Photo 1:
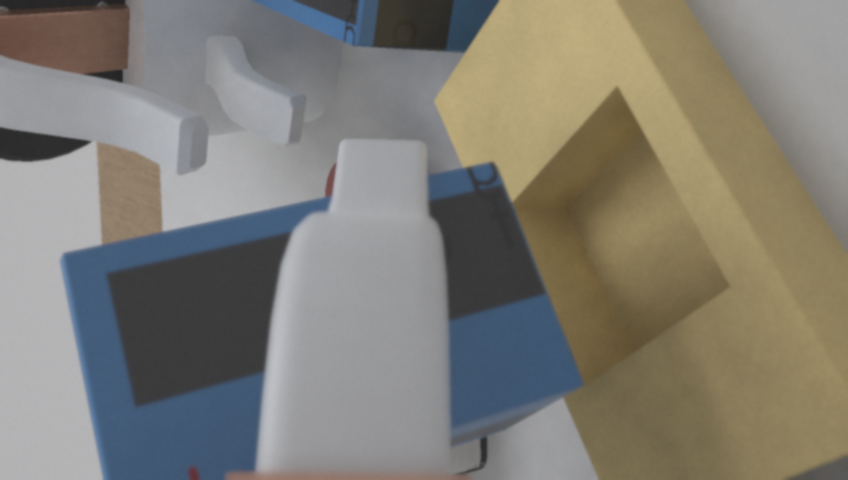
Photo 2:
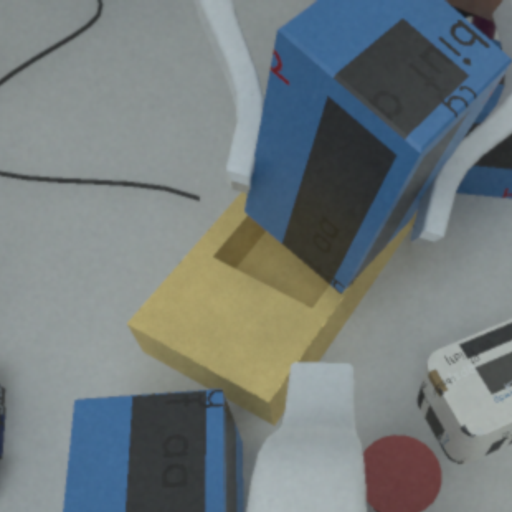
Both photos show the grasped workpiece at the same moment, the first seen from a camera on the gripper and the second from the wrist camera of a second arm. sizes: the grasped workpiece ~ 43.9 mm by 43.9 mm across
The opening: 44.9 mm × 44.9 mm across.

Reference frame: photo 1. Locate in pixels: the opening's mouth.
(598, 243)
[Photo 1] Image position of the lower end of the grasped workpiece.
(502, 305)
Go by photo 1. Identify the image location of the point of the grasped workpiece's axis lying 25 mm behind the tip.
(387, 337)
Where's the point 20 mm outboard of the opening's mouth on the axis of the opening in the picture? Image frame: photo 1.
(522, 251)
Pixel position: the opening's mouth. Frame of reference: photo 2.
(293, 241)
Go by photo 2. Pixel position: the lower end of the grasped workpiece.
(330, 216)
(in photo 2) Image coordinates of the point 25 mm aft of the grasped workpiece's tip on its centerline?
(348, 173)
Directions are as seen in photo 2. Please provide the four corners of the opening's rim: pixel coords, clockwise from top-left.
(276, 180), (372, 226), (312, 308), (212, 256)
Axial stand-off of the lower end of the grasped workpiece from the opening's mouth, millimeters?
18 mm
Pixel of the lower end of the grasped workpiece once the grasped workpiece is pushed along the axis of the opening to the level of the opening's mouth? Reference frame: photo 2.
(330, 248)
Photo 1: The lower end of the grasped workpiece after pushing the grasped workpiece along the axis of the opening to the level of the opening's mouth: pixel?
(569, 295)
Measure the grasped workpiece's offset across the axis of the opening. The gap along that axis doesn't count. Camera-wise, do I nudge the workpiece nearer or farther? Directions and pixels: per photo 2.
farther
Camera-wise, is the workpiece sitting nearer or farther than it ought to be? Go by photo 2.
nearer
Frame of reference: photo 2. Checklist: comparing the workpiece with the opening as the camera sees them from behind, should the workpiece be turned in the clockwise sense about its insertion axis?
No
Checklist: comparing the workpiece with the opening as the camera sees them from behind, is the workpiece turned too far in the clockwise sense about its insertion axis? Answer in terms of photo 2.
Yes
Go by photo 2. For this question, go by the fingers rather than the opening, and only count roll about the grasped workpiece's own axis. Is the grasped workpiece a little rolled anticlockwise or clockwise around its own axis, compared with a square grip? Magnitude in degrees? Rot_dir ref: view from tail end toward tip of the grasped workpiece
29° clockwise
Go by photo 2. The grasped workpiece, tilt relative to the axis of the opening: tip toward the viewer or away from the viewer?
away
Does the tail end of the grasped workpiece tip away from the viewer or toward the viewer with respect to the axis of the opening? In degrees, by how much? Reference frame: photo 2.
9° toward
